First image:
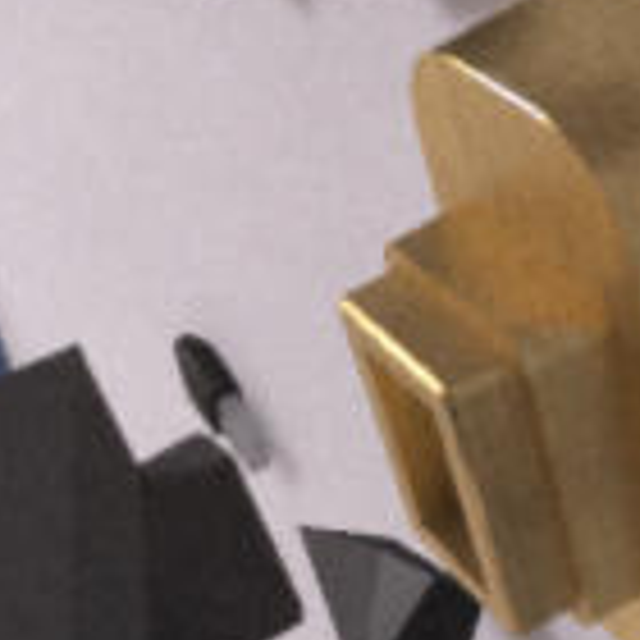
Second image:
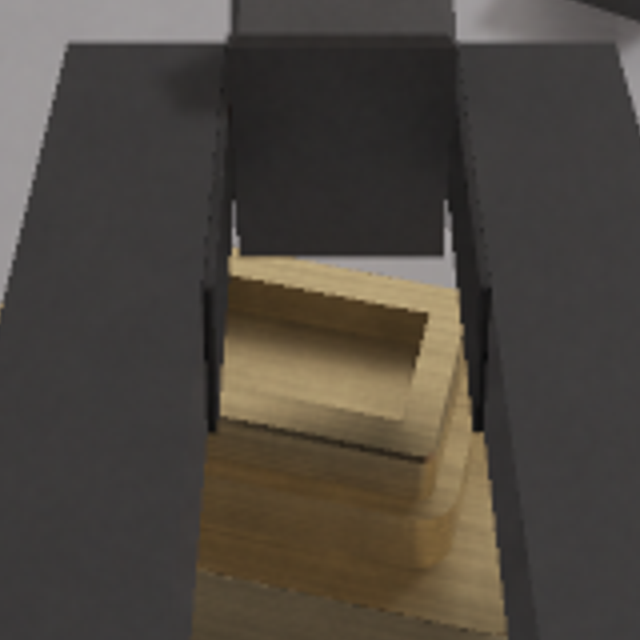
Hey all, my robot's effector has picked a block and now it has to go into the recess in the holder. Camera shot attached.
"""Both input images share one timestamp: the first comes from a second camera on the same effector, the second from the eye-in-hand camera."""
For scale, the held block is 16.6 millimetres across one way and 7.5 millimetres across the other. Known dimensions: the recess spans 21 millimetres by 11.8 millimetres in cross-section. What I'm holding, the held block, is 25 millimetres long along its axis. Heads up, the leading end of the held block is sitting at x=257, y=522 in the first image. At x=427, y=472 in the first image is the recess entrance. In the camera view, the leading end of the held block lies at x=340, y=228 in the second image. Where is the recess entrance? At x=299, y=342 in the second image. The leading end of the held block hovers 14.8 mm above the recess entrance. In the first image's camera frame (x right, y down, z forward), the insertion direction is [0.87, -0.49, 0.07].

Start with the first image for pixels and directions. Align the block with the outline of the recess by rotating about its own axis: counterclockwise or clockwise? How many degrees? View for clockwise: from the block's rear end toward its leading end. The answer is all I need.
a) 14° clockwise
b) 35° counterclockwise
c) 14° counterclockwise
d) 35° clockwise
a
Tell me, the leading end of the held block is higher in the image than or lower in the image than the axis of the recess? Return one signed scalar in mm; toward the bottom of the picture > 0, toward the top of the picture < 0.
-3.3
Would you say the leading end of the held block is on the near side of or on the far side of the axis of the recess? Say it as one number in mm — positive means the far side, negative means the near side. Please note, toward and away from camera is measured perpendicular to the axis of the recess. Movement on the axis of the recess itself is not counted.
-1.2
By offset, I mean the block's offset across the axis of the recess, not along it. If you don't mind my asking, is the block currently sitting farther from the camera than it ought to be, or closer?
closer
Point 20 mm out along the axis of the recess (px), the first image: x=221, y=589
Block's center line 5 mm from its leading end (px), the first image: x=205, y=552
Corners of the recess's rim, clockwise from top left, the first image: x=362, y=345, x=433, y=411, x=489, y=595, x=421, y=525
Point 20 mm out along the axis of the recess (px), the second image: x=297, y=190
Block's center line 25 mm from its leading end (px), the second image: x=342, y=7
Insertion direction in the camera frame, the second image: [0.00, 0.71, 0.71]
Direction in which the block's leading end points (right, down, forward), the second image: [0.00, 0.71, 0.71]
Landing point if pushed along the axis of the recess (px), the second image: x=338, y=338
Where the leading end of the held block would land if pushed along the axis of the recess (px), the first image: x=410, y=436
